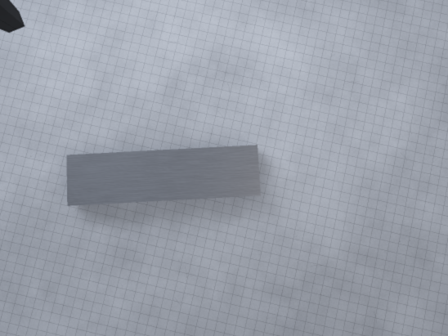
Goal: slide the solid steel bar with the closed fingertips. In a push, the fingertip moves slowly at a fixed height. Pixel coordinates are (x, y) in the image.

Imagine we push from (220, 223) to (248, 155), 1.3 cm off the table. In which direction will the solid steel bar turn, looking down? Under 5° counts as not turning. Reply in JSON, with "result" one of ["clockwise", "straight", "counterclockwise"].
{"result": "counterclockwise"}
